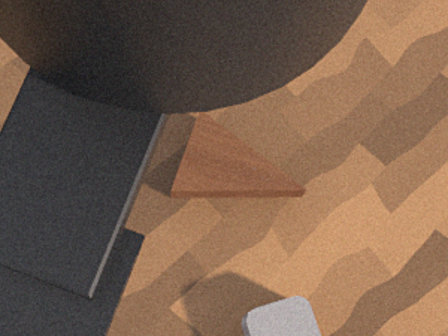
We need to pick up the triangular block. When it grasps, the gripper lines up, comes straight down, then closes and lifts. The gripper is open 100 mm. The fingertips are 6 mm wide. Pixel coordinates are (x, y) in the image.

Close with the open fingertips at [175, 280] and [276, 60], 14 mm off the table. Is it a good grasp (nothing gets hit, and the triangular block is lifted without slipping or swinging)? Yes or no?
No
